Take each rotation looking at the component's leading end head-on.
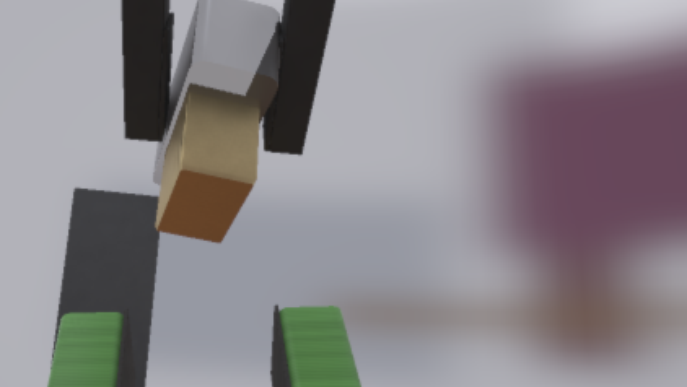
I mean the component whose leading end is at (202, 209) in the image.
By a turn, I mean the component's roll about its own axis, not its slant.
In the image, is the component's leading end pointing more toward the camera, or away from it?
toward

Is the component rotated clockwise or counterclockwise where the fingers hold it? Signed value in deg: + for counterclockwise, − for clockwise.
-12

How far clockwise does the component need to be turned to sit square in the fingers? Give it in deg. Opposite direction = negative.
-12
